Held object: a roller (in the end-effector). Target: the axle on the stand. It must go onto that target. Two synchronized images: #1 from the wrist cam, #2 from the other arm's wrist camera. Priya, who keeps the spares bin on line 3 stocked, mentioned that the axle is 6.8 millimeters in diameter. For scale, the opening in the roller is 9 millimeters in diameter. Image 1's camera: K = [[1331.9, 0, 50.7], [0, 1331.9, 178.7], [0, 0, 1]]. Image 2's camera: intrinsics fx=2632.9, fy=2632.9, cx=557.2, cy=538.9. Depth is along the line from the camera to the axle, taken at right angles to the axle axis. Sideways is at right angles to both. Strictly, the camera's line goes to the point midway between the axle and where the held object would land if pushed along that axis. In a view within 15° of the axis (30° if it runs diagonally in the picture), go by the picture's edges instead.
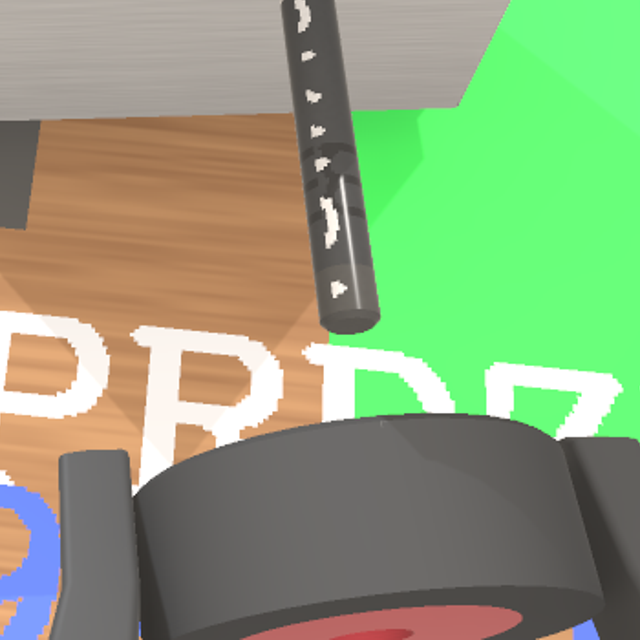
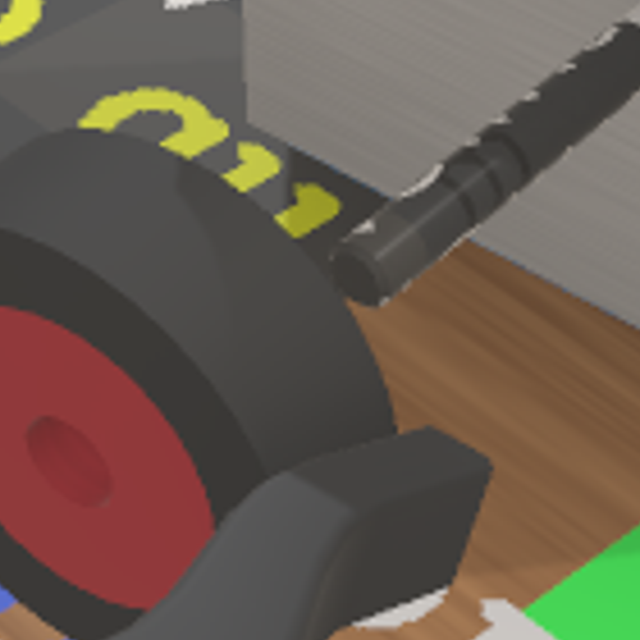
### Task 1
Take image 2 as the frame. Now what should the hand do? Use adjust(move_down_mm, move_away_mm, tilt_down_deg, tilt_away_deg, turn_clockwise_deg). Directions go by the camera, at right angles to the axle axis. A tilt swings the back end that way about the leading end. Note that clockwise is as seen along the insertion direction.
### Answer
adjust(3.5, -1.4, -2, 3, 0)
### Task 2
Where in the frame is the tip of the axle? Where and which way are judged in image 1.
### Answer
x=351, y=326
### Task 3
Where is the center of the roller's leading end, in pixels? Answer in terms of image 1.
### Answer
x=339, y=483
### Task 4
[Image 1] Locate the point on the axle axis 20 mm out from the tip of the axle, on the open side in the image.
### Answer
x=375, y=506
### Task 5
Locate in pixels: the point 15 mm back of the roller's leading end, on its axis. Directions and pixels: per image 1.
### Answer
x=367, y=631
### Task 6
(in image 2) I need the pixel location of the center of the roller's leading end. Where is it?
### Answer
x=189, y=359
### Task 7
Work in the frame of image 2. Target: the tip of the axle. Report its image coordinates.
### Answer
x=354, y=279
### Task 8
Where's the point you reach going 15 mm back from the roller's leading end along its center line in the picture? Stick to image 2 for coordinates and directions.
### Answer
x=74, y=458
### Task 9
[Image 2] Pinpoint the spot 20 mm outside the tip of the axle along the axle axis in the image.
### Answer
x=204, y=401
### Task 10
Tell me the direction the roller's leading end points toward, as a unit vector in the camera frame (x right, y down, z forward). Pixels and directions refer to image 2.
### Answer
[0.53, -0.57, 0.62]
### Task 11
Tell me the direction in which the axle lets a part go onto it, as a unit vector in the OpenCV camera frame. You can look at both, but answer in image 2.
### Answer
[0.59, -0.57, 0.58]
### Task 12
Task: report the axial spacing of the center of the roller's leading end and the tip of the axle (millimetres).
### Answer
17.7 mm
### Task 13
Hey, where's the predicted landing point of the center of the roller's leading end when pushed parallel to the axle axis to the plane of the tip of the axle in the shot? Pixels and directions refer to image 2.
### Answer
x=322, y=253
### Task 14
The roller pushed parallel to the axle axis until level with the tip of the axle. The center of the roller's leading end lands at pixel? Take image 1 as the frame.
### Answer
x=319, y=324
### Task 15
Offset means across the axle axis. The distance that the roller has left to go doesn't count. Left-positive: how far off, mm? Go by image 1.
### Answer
3.4 mm
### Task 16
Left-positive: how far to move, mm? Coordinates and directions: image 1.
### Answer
-3.4 mm
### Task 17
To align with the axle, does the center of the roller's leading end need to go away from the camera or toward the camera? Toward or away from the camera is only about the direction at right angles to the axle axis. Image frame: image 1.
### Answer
away
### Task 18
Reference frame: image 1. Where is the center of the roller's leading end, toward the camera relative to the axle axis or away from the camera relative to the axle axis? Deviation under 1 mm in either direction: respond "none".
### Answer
toward
